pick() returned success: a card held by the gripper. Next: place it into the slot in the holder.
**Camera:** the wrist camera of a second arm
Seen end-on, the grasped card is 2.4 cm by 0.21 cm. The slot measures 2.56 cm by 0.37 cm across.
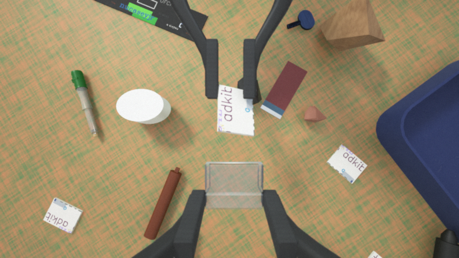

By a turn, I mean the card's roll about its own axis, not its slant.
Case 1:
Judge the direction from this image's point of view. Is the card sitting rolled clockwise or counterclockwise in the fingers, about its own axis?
Clockwise

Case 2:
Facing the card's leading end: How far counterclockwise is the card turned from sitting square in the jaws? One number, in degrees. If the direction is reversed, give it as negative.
-22
